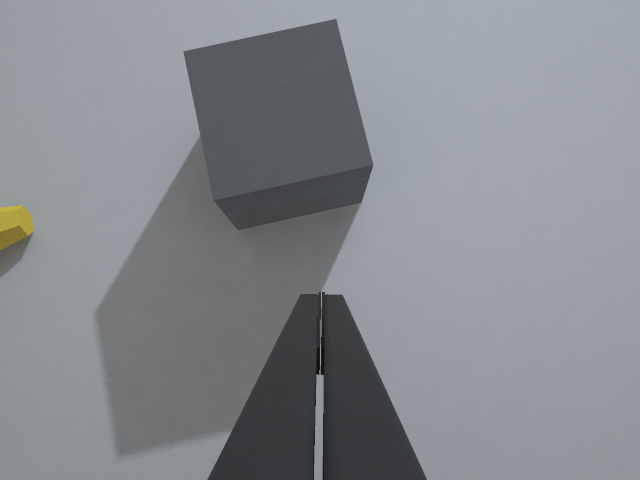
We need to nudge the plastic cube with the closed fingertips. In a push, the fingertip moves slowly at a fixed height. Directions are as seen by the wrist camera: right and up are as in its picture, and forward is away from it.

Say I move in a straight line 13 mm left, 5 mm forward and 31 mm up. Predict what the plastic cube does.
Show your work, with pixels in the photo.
The push goes from [321, 304] to [271, 182].
In the photo, it goes mostly up.
The center of mass is at [282, 135]. Projected to the push's height, it's at [281, 130].
The push's line passes left of the center of mass.
Pushing up, left of the center of mass, turns it clockwise.
Answer: It slides, and turns clockwise by about 10° (seen from above).

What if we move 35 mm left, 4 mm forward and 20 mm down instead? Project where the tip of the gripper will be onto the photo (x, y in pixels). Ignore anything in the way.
[183, 380]

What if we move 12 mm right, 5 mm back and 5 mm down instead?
[370, 328]

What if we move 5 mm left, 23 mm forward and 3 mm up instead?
[302, 284]

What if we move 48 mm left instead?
[126, 304]

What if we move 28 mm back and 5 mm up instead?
[321, 296]
